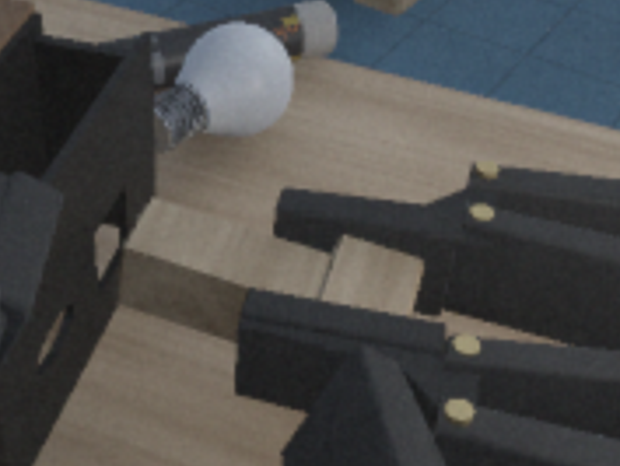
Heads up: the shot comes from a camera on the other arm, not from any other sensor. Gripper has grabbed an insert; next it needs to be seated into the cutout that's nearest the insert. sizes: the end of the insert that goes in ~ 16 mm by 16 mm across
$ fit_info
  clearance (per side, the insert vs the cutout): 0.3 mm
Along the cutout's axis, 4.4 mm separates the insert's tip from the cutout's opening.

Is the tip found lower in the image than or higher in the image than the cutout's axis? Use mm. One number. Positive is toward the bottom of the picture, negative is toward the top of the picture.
1
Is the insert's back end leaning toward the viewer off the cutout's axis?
No
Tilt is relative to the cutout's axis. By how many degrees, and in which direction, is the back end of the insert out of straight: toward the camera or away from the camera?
5°, away from the camera
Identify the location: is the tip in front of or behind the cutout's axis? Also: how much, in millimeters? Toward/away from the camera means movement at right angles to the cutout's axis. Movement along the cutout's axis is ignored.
Hard to tell from this view: probably between 7 mm in front and 4 mm behind. A closer look or another angle would help.
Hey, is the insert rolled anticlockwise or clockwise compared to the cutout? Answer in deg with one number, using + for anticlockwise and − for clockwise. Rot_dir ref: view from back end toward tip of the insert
-1
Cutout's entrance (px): (112, 241)
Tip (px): (130, 249)
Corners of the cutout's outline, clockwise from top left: (124, 184), (127, 246), (99, 297), (94, 235)
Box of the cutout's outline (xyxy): [94, 184, 127, 297]
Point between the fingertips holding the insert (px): (259, 286)
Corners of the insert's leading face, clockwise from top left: (145, 203), (139, 252), (115, 295), (121, 245)
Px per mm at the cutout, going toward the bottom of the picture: 4.9
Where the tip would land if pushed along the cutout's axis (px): (110, 244)
